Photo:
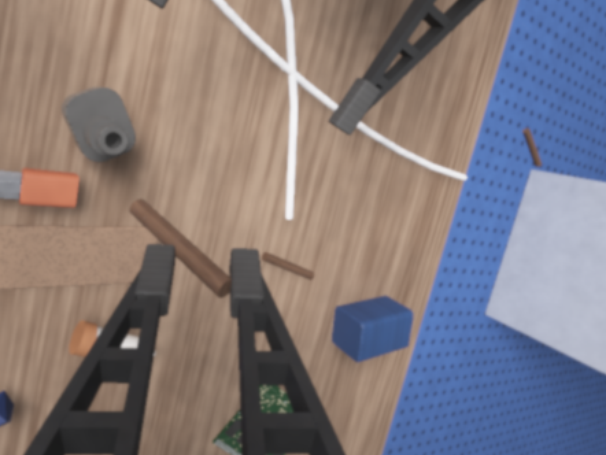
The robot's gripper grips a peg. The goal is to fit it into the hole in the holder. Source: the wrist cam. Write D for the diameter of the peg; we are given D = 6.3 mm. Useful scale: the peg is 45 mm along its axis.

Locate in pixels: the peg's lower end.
(137, 207)
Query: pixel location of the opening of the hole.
(113, 140)
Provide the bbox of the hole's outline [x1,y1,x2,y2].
[105, 132, 122, 148]
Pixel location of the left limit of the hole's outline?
(105, 141)
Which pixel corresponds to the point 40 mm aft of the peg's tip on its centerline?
(214, 277)
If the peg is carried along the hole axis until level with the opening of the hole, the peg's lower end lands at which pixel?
(111, 180)
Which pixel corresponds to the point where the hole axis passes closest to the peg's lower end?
(141, 157)
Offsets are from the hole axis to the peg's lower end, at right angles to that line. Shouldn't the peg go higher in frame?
Yes
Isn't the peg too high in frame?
No
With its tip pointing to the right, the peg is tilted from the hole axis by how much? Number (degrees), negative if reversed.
-17
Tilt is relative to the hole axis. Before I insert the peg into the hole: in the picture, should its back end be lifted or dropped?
Lifted
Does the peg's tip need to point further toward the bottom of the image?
Yes
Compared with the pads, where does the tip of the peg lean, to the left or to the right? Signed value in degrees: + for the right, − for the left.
-41
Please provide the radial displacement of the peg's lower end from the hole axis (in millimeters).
16.8 mm
